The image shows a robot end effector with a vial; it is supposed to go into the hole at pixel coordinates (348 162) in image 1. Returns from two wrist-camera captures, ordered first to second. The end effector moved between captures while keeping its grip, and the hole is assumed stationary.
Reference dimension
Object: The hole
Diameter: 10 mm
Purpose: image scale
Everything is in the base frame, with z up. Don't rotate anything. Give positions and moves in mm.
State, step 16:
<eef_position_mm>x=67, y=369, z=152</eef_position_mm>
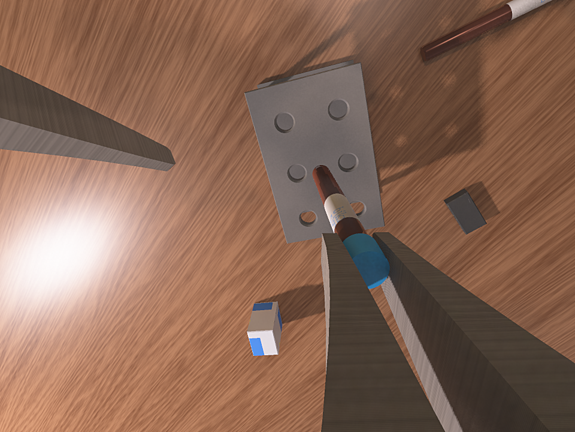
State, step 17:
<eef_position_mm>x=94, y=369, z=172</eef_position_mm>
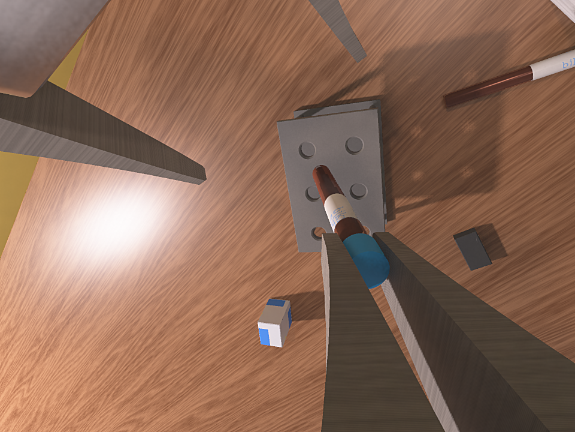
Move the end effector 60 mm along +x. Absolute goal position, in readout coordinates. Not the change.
x=154, y=369, z=172

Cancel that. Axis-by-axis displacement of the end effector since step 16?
x=27, y=0, z=20
